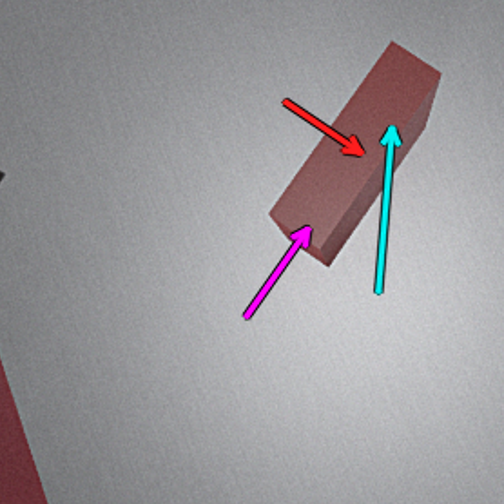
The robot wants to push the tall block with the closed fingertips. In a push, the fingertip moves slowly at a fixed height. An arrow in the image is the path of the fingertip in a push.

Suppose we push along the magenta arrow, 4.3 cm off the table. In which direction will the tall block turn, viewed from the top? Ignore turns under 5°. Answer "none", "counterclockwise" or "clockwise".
none
